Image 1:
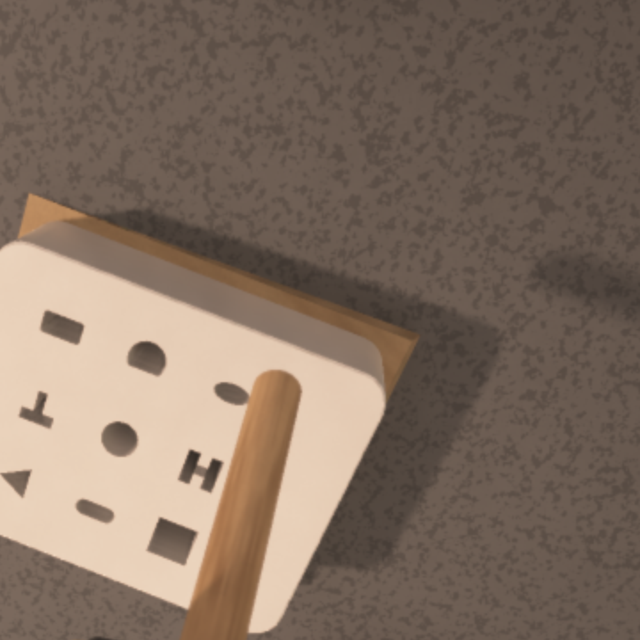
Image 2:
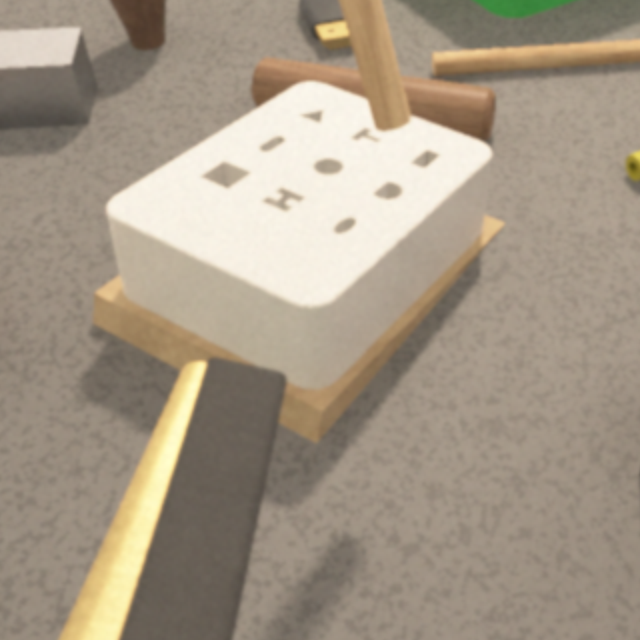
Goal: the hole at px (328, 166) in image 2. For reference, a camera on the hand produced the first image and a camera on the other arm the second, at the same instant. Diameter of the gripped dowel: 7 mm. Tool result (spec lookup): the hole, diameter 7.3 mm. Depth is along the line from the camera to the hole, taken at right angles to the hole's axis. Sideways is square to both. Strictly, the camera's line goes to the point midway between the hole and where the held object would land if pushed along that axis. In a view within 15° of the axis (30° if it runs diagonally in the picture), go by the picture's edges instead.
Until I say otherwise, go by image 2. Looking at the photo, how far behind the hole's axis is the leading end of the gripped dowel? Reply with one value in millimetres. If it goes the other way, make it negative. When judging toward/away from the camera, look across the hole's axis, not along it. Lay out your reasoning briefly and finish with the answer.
Image 2: tip at (392, 123), hole at (328, 166)
Image 1: tip at (277, 390), hole at (119, 439)
Let g be the gap along the axis, d the offset away from image 2's camera, and s the offset to the right in image 2
s ≈ 13.2 mm
In image 2 it looks 7.9 mm out along the axis: 0.84 g + 0.54 d - 0.02 s = 7.9
In image 1 it looks 15.6 mm across the axis (right is positive): -0.7 d - 0.72 s = 15.6
Solving: g = 32.8 mm, d = -35.9 mm
So: -35.9
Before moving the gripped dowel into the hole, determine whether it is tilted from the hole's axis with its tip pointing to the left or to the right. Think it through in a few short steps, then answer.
Tip at (392, 123)
20 mm back along its center line: (364, 16)
If it were straight, that would be at (396, 20)
The difference has a component of 31.4 px to the left
At about 5.85 px/mm, that's 31.4 / 5.85 = 5.4 mm
Its rear end leans asin(5.4 / 20) = 16° that way, so its tip points to the right
So: right
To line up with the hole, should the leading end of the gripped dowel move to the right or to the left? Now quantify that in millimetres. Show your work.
Tip at (392, 123), hole at (328, 166)
Gap along the axis ≈ 33.0 mm
Pushed straight in, it lands at (388, 262)
Its miss has a component of 60.2 px to the right
Scale that way ≈ 4.55 px/mm
Offset = 60.2 / 4.55 = 13.2 mm
So: 13.2 mm left
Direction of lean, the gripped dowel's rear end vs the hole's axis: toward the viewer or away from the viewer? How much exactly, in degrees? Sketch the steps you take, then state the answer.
If it were straight, the gripped dowel would be seen about 60° from end-on
It's seen about 69° from end-on
Its rear end leans 69 - 60 = 9° away from the viewer, so its tip points toward the viewer
So: 9 degrees away
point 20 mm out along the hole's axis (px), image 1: (94, 481)
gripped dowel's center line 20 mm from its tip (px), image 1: (253, 481)
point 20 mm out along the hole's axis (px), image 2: (326, 89)
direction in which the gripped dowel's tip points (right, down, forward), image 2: [0.21, 0.82, 0.53]
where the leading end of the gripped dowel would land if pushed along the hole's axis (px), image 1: (290, 329)
